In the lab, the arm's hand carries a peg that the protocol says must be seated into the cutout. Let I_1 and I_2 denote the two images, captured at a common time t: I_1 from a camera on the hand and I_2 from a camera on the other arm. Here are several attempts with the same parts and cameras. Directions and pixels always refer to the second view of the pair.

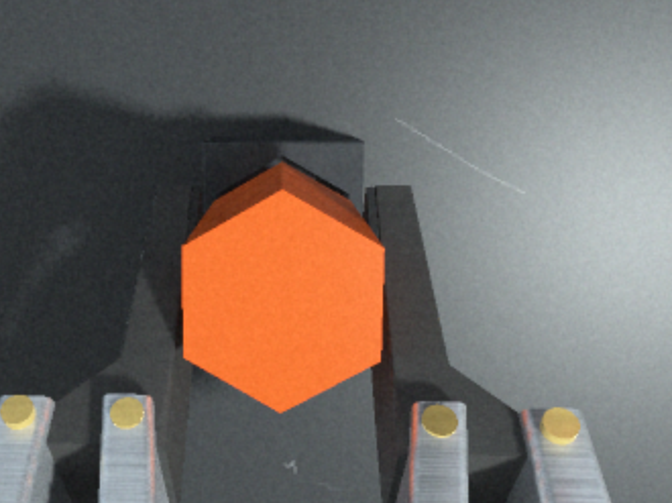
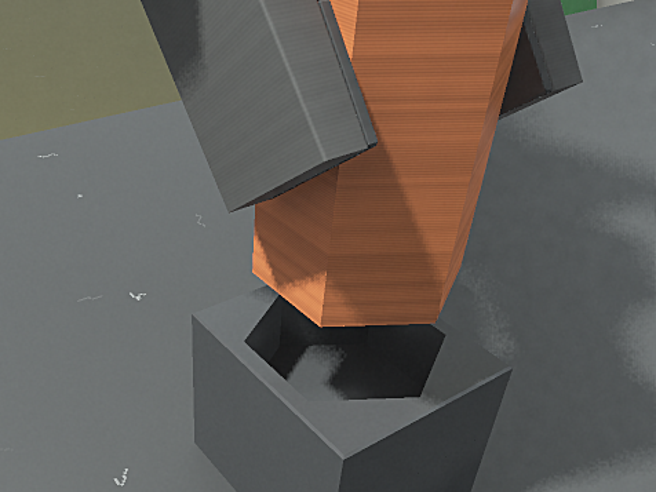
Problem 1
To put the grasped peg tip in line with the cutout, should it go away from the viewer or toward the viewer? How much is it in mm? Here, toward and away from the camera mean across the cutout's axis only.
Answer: 0 mm
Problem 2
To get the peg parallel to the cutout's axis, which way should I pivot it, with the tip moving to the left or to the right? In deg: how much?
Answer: 0 degrees
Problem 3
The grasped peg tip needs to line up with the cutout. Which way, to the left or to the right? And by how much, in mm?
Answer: 0 mm
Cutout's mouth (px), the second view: [345, 338]
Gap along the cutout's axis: 14 mm

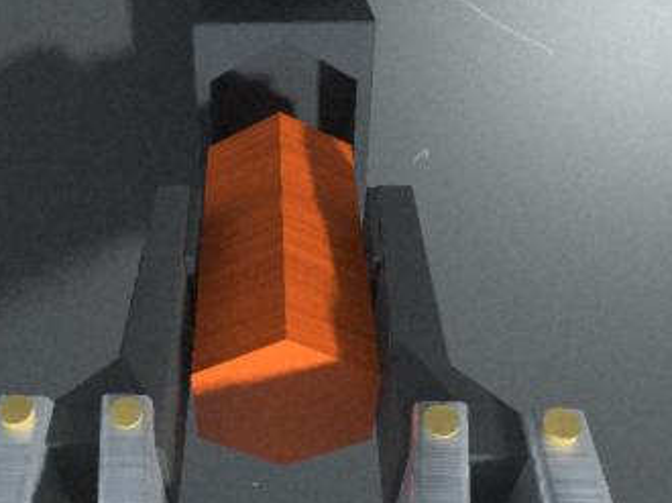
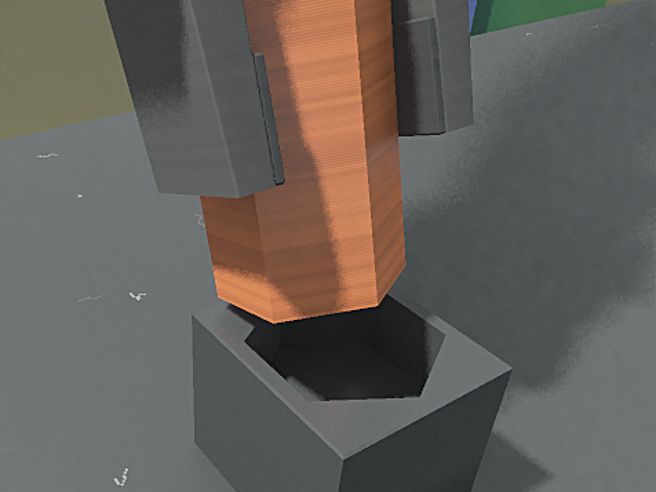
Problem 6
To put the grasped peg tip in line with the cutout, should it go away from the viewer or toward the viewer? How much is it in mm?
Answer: 8 mm toward
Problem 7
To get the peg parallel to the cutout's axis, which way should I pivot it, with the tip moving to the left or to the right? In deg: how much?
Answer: 12 degrees left
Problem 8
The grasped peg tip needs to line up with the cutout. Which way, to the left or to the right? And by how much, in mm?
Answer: 7 mm right
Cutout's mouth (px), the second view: [345, 338]
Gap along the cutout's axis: 5 mm

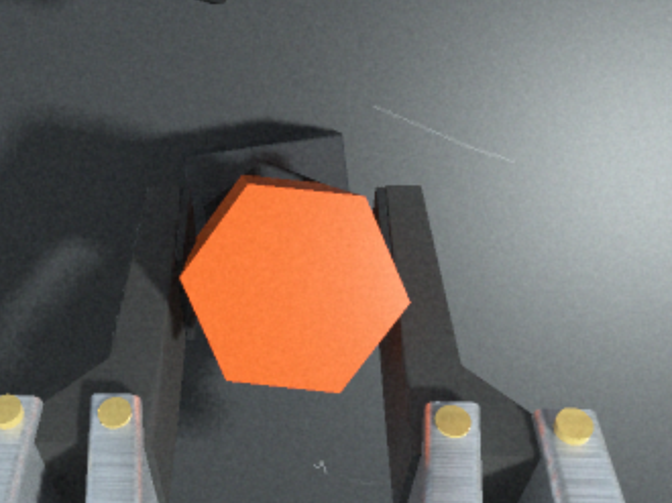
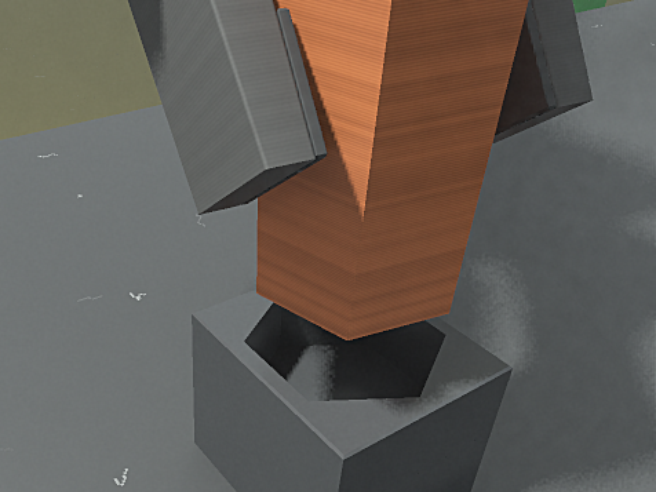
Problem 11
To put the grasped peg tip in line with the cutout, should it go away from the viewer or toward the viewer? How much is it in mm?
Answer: 0 mm
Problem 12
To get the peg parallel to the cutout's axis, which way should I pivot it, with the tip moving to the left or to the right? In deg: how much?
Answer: 1 degree left
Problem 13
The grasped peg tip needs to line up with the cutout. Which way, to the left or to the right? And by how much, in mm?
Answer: 0 mm
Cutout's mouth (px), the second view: [345, 338]
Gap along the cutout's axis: 13 mm

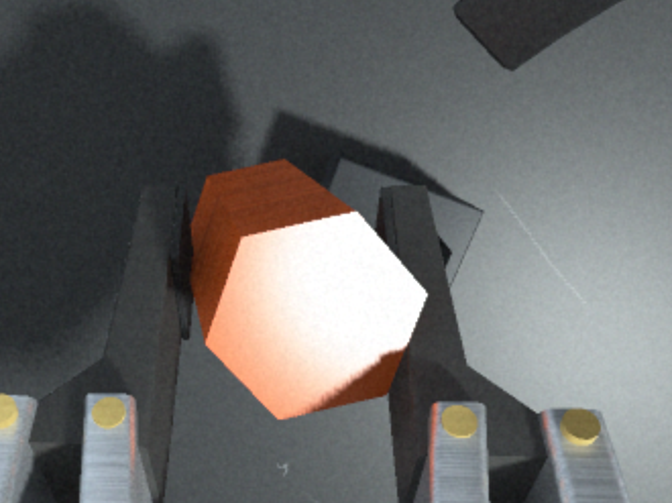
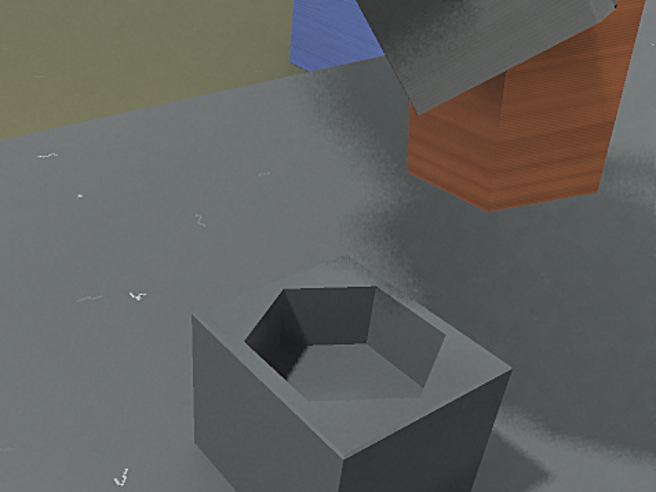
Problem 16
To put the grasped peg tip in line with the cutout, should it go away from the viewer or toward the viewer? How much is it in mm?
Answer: 23 mm toward
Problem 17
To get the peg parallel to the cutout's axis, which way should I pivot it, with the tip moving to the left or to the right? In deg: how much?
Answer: 7 degrees left
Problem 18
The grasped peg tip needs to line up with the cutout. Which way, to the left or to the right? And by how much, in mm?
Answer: 19 mm left
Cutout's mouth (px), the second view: [345, 338]
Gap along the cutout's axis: 25 mm
